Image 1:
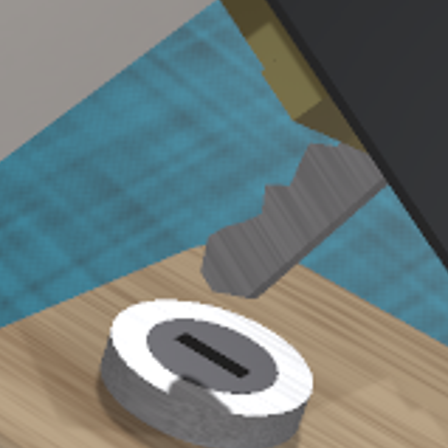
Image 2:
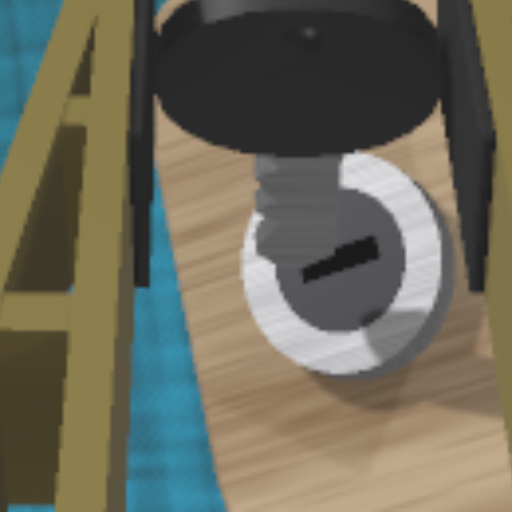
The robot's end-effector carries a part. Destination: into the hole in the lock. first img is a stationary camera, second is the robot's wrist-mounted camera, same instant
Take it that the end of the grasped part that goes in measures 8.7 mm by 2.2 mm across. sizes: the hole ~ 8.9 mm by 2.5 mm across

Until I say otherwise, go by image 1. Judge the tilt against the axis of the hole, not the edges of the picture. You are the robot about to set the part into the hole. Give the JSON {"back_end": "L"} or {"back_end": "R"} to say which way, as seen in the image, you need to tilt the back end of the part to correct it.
{"back_end": "L"}
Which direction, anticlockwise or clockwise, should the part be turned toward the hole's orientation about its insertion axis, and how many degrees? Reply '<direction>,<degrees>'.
anticlockwise,9.8
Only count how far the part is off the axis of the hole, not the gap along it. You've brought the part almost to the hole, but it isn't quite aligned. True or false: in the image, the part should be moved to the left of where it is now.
False
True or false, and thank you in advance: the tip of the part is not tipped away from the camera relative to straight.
False
